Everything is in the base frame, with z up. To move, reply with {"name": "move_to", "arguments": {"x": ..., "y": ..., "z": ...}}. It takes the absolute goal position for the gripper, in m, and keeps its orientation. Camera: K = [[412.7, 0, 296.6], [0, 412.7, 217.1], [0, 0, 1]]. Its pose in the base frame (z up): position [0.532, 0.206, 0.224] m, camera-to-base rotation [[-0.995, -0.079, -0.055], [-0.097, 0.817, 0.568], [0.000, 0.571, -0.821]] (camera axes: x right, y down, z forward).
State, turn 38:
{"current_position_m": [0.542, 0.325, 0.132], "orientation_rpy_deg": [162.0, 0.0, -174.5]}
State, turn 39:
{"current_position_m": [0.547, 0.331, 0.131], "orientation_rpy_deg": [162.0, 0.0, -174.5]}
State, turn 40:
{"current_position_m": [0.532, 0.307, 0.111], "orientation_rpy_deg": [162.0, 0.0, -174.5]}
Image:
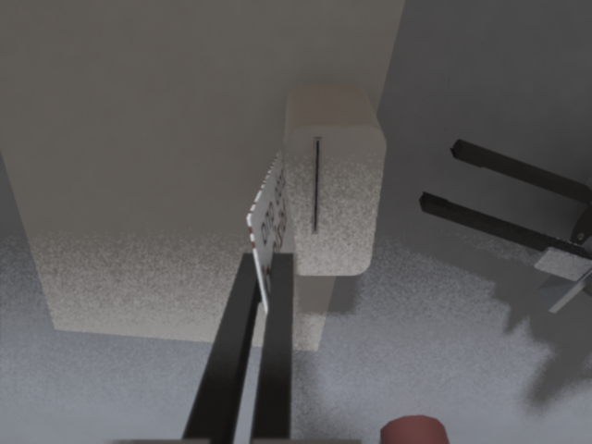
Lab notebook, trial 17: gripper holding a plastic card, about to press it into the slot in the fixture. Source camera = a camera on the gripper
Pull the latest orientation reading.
[162.0, 0.0, -174.5]
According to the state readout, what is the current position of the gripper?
[0.532, 0.307, 0.111]
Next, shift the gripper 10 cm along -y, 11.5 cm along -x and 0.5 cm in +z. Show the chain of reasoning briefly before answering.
Now at [0.532, 0.307, 0.111]
Move by [-0.115, -0.100, 0.005]
x: 0.532 - 0.115 = 0.417
y: 0.307 - 0.100 = 0.207
z: 0.111 + 0.005 = 0.116
So: {"name": "move_to", "arguments": {"x": 0.417, "y": 0.207, "z": 0.116}}
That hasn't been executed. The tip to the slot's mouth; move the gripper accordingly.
{"name": "move_to", "arguments": {"x": 0.518, "y": 0.302, "z": 0.105}}
